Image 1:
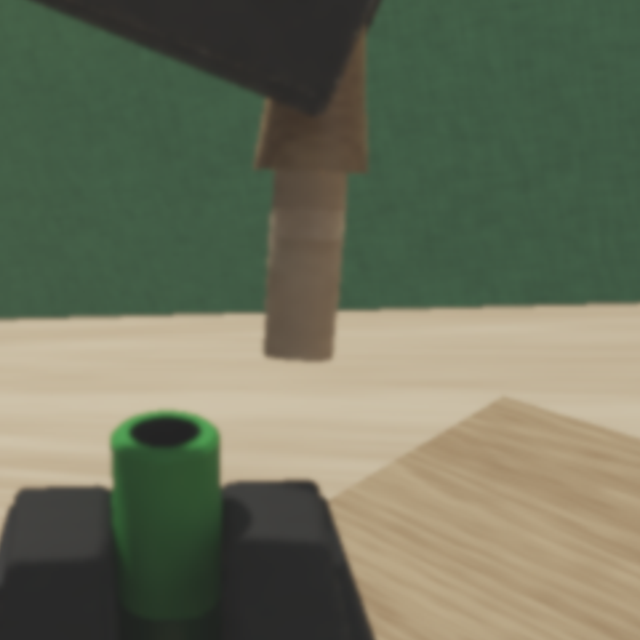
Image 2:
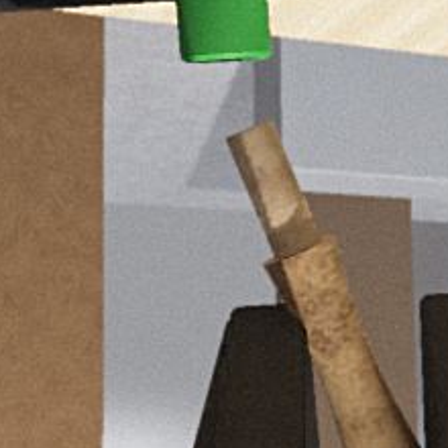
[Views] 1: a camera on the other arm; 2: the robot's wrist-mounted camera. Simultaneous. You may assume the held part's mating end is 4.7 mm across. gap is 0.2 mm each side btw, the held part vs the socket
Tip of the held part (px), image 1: [297, 358]
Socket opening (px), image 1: [164, 431]
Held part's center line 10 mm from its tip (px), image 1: [308, 204]
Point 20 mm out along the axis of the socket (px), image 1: [157, 146]
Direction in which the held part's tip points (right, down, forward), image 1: [-0.04, 0.98, 0.20]
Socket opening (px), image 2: [226, 60]
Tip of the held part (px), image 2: [248, 128]
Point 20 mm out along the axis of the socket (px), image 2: [245, 294]
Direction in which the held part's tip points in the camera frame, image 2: [-0.37, -0.91, -0.16]
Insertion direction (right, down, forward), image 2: [-0.07, -0.98, -0.16]
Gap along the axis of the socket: 6 mm
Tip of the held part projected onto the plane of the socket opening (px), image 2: [243, 63]
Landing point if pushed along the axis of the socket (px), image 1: [296, 437]
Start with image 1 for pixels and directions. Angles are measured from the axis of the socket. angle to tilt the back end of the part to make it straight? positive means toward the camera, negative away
+18°
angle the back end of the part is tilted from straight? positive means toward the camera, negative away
-18°
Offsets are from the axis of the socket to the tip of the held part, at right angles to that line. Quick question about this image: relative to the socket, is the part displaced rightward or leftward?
It's displaced rightward.
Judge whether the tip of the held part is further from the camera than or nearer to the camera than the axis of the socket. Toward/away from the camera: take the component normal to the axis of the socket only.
Nearer
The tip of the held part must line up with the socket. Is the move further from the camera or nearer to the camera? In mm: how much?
Further, 1 mm
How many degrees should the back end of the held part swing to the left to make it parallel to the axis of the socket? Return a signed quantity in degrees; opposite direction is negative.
4
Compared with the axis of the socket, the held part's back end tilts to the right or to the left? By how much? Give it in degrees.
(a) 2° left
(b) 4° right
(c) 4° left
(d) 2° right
b
